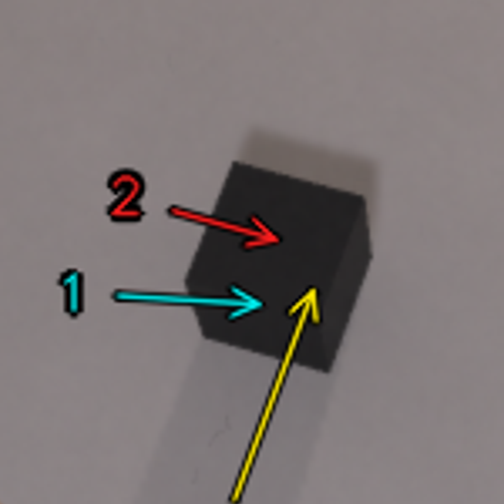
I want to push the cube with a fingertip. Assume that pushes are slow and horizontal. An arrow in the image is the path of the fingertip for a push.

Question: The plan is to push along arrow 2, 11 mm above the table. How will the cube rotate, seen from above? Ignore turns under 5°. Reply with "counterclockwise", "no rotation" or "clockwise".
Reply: clockwise
